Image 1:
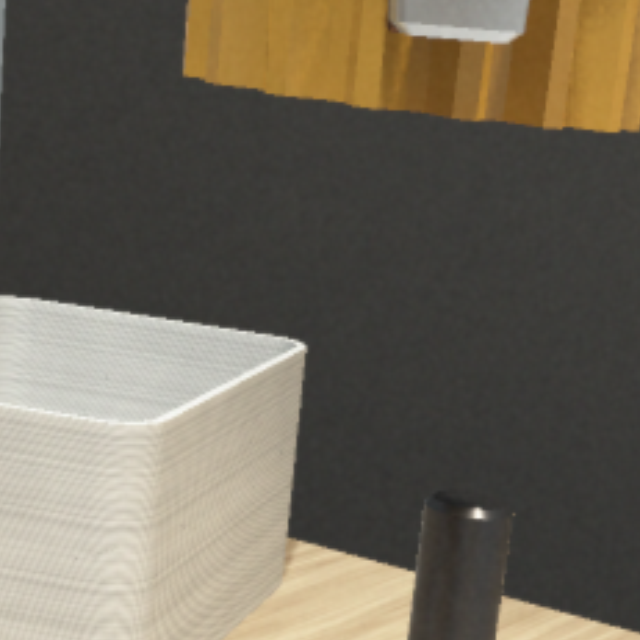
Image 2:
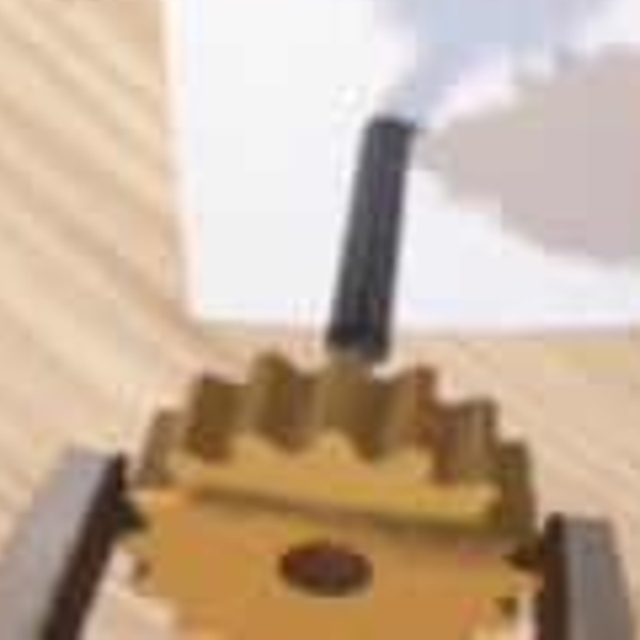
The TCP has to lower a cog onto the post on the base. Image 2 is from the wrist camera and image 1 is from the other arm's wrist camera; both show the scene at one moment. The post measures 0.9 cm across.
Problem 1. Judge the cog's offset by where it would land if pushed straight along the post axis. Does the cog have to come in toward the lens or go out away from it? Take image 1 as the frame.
out
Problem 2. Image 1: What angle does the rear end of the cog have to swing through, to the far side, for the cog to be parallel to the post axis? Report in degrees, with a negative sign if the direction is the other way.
0
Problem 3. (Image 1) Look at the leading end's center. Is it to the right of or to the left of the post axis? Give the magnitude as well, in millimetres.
10 mm left
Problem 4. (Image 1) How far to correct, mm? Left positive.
-10 mm
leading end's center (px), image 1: (412, 101)
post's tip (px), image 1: (469, 499)
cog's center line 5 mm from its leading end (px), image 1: (418, 45)
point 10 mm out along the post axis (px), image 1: (482, 402)
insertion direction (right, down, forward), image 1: [-0.12, 0.94, 0.32]
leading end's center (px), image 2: (337, 485)
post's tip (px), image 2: (357, 349)
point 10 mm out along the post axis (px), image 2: (350, 395)
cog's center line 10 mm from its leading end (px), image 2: (328, 547)
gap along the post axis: 38 mm
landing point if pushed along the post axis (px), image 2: (365, 292)
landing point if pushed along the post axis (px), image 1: (367, 492)
